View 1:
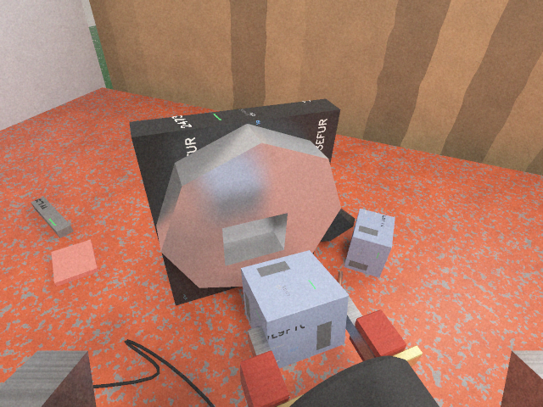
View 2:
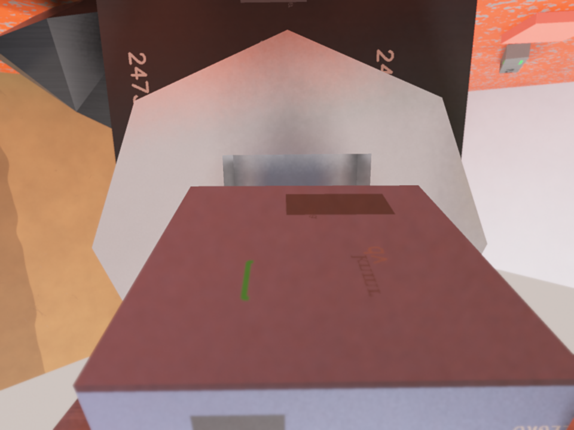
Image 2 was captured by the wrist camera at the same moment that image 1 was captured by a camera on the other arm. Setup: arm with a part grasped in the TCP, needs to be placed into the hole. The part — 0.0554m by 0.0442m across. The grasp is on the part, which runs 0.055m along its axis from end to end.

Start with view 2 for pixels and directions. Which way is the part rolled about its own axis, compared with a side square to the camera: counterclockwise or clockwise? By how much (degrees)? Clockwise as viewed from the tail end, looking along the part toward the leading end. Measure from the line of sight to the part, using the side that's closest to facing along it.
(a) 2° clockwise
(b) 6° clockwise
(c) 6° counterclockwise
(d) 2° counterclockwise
b
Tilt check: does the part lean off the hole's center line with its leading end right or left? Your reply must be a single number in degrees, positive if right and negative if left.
-1
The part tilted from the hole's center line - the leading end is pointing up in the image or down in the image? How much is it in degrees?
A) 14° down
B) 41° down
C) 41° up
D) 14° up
D
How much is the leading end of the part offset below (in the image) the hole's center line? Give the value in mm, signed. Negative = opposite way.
1.8
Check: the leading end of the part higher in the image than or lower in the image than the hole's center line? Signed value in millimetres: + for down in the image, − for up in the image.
1.8
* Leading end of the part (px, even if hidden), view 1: [277, 281]
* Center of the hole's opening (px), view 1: [255, 240]
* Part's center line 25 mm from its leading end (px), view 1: [290, 302]
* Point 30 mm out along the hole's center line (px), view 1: [268, 264]
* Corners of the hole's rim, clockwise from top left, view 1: [222, 228], [287, 212], [284, 249], [225, 266]
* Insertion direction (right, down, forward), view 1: [-0.37, -0.60, 0.71]
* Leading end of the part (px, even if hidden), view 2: [302, 259]
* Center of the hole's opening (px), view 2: [297, 213]
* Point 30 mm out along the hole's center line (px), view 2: [299, 233]
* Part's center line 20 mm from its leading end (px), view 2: [308, 311]
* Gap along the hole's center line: 49.8 mm
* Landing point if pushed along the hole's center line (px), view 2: [297, 217]
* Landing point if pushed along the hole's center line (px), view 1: [255, 238]
